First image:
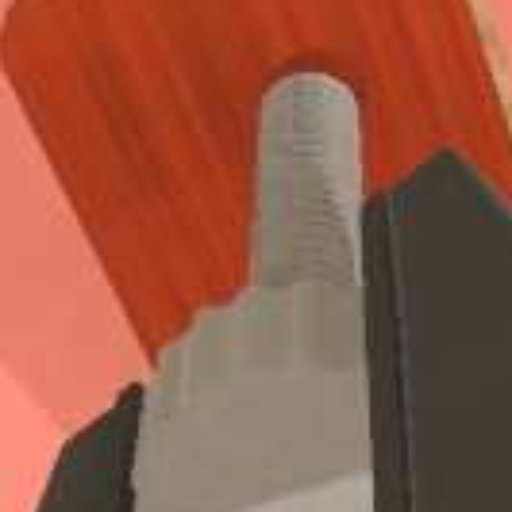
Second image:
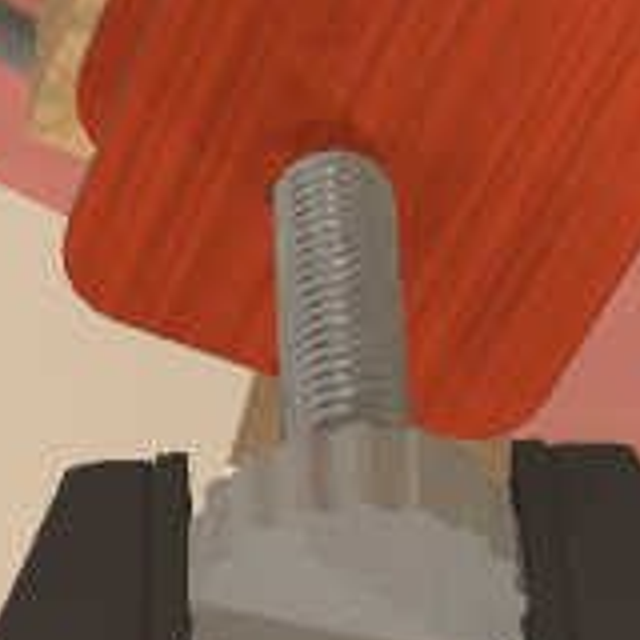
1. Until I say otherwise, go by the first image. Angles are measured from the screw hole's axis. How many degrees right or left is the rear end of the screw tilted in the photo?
5° left.

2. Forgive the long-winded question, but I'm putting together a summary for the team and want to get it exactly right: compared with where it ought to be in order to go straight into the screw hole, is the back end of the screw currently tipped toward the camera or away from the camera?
Toward

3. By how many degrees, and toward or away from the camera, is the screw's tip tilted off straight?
7 degrees, away from the camera.

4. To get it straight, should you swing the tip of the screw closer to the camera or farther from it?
closer

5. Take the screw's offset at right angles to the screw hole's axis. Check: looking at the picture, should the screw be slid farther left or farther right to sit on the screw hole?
Farther right

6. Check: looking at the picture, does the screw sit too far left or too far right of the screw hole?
Too far left
